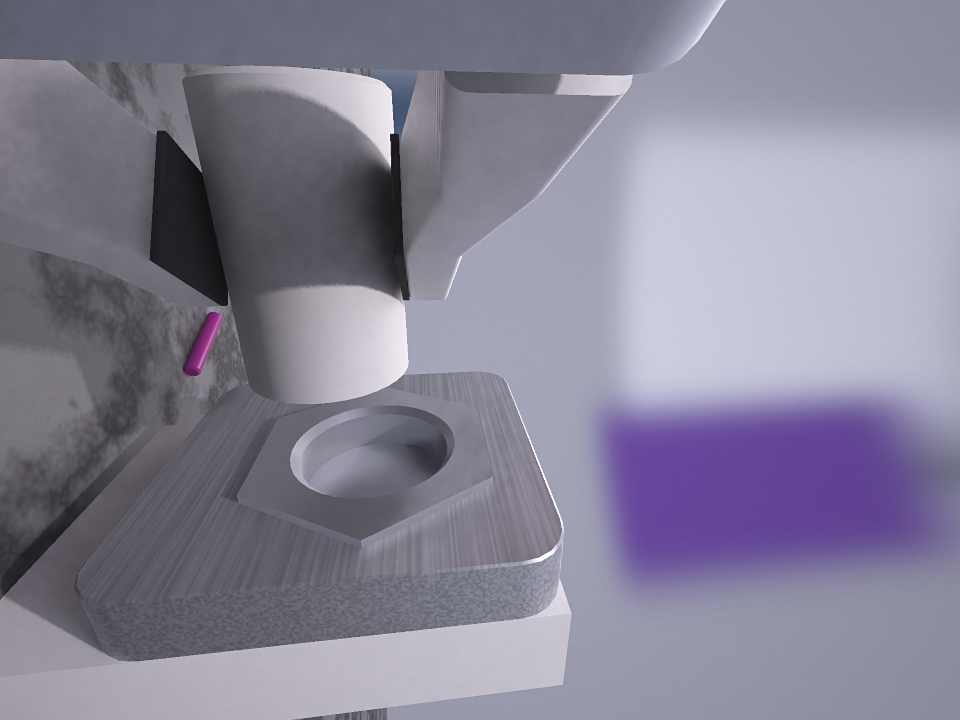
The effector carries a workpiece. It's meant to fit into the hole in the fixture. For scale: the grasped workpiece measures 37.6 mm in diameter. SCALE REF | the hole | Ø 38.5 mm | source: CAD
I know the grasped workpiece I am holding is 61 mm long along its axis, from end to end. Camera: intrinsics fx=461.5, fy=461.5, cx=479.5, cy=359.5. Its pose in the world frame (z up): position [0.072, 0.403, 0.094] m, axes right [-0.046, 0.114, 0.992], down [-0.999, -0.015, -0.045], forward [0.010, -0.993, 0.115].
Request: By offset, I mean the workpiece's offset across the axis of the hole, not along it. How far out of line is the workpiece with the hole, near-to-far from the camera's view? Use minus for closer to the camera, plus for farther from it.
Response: +2.7 mm

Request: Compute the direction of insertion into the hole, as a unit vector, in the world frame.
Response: [-0.91, -0.42, 0.00]

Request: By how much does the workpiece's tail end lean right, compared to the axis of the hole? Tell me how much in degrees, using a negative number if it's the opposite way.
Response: 0

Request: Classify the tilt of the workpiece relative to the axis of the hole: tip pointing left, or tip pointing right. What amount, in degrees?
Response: 0°

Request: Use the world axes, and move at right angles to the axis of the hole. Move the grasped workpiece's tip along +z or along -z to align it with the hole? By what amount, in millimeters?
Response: 8.7 mm +z

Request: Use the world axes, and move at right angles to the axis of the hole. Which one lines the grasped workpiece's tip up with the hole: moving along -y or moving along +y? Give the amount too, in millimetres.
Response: 1.1 mm +y

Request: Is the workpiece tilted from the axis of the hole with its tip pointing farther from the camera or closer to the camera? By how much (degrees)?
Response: 0°

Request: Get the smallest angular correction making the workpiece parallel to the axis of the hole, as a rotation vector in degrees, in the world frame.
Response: [0, 0, 0]
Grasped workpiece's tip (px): (331, 366)
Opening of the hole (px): (375, 444)
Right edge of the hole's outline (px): (445, 433)
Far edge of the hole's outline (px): (368, 409)
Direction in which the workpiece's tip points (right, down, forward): [-0.01, 0.91, 0.40]
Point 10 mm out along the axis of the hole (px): (371, 411)
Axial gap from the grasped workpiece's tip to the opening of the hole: 22.7 mm
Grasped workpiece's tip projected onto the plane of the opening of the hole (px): (342, 444)
